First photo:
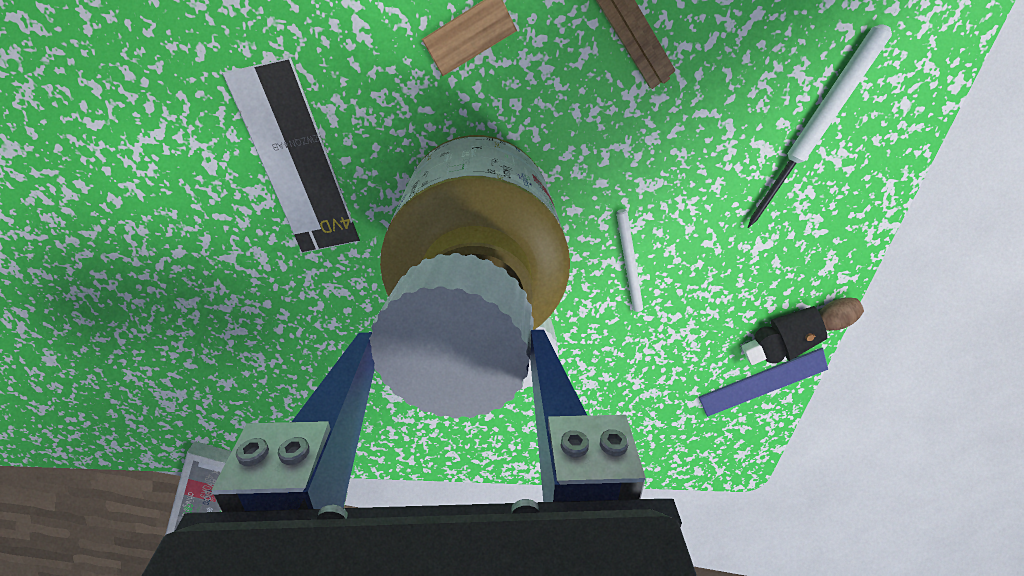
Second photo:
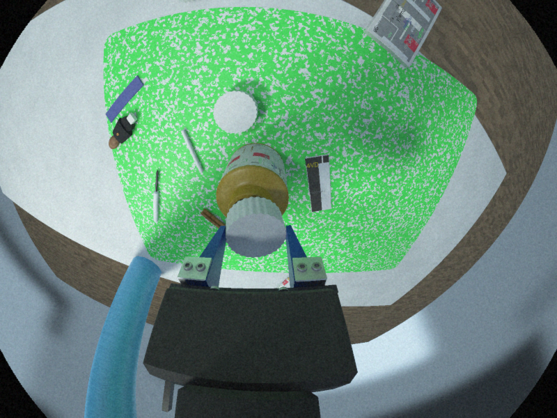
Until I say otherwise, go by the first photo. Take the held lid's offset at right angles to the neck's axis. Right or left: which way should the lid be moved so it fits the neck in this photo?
right

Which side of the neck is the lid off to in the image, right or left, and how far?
Left, 4.0 mm

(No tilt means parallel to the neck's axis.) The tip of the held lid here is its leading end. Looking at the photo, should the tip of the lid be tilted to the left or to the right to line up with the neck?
To the left.

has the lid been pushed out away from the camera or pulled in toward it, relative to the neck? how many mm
pushed out away from the camera, 1.4 mm

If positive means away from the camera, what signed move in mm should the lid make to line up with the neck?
-1.4 mm

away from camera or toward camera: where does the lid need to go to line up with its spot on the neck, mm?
toward camera, 1.4 mm
